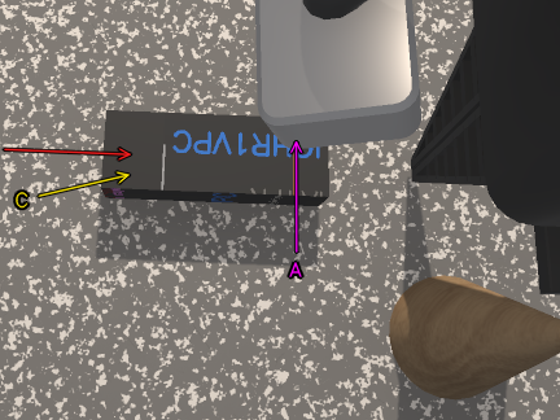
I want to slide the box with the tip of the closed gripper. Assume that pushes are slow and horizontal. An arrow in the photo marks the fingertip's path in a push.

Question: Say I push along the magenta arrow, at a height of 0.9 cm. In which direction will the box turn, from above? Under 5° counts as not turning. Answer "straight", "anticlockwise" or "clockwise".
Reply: anticlockwise
